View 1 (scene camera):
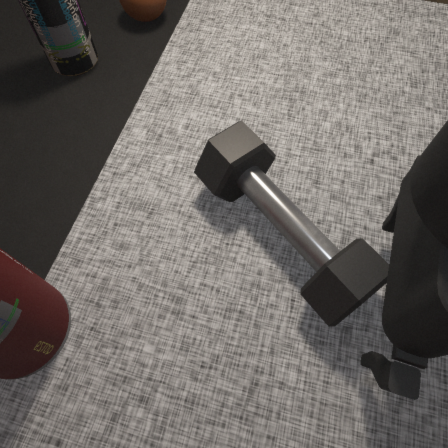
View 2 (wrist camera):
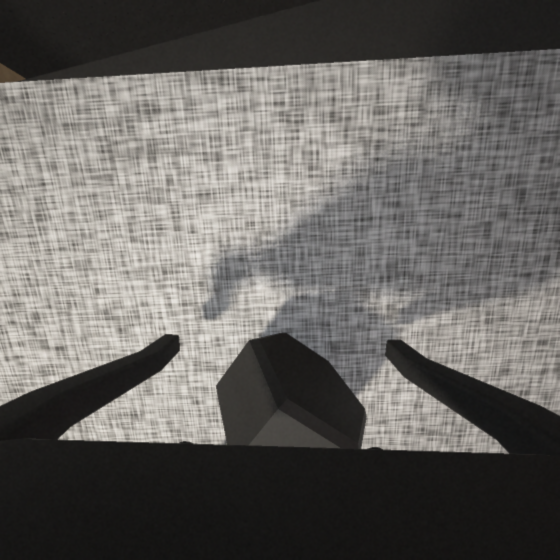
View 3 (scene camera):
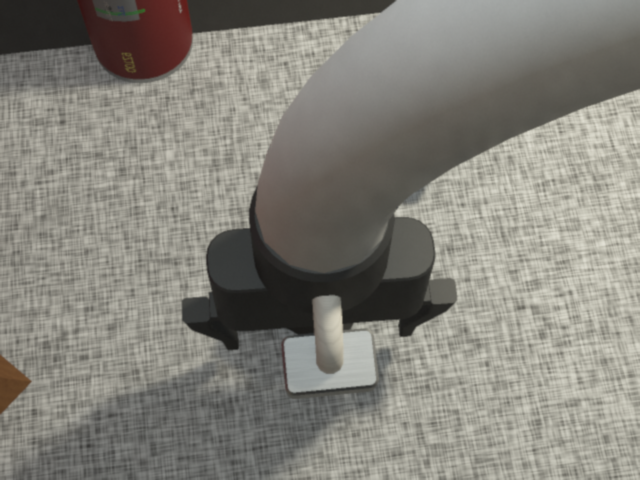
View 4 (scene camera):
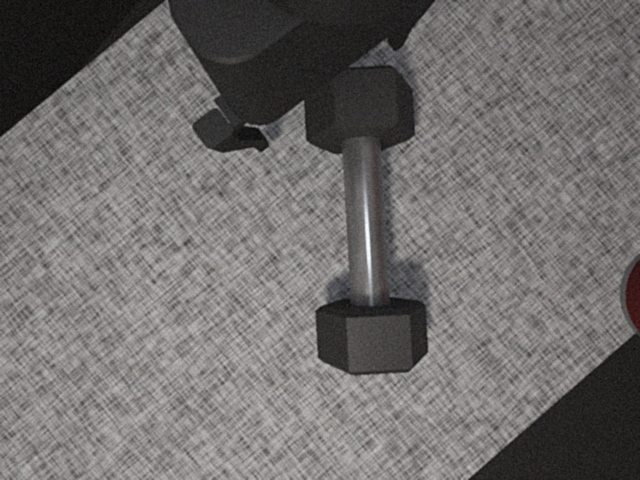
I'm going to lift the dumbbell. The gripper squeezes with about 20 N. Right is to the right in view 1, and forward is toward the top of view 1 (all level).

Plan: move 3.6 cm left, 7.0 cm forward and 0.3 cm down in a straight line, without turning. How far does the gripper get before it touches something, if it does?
About 2.7 cm
